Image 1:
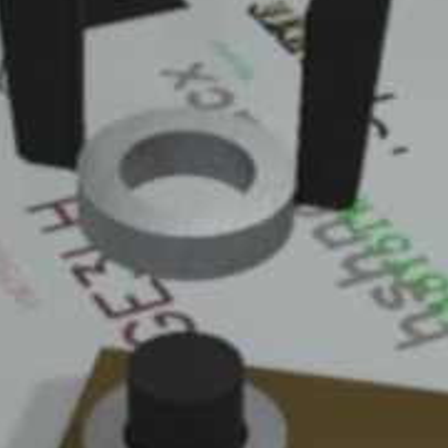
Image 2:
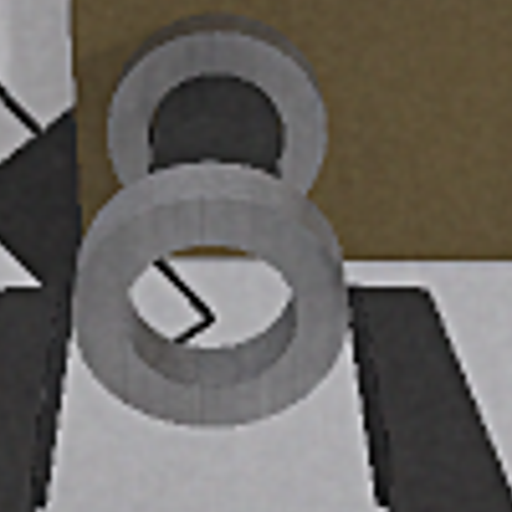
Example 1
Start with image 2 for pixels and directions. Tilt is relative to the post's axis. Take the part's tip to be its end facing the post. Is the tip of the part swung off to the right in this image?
No.
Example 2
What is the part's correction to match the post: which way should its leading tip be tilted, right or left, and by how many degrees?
Right, 2 degrees
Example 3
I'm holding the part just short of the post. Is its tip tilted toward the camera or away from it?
Toward the camera.
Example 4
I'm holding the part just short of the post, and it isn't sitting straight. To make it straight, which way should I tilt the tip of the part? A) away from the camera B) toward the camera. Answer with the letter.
A
